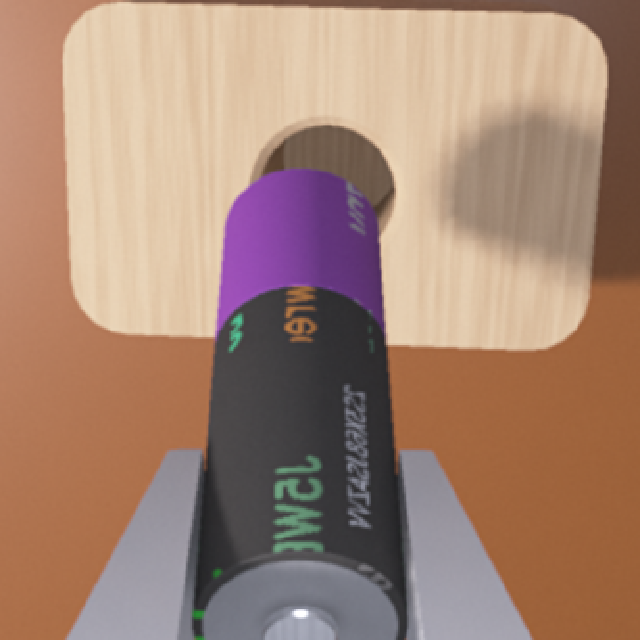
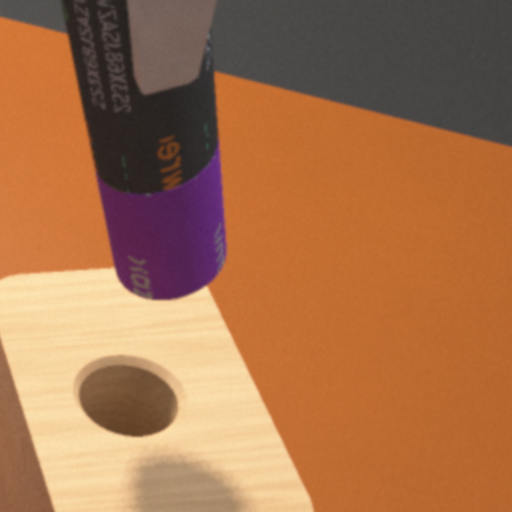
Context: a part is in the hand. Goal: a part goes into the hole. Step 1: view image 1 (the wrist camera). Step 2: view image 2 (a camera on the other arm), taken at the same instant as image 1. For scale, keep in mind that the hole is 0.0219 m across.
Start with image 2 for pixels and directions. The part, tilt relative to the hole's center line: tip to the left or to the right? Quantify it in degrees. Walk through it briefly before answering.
Tip at (170, 258)
30 mm back along its center line: (153, 132)
If it were straight, that would be at (213, 109)
The difference has a component of 51.0 px to the left
At about 6.01 px/mm, that's 51.0 / 6.01 = 8.5 mm
Its back end leans asin(8.5 / 30) = 16° that way, so its tip points to the right
So: right, 16°

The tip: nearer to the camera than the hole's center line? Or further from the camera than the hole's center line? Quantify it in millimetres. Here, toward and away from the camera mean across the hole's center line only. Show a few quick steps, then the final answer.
Tip at (170, 258), hole at (130, 394)
Gap along the axis ≈ 34.7 mm
Pushed straight in, it lands at (131, 391)
Its miss has a component of 3.8 px further from the camera
Scale that way ≈ 3.2 px/mm
Offset = 3.8 / 3.2 = 1.2 mm
So: further, 1.2 mm

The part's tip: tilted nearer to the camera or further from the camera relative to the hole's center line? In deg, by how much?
further, 15°
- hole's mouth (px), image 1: (326, 195)
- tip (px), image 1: (301, 234)
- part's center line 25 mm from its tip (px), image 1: (301, 346)
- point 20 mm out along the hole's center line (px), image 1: (317, 219)
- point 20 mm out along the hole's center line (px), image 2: (151, 322)
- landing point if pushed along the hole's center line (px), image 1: (320, 191)

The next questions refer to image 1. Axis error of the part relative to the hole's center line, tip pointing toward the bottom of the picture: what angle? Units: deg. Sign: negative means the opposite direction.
-21
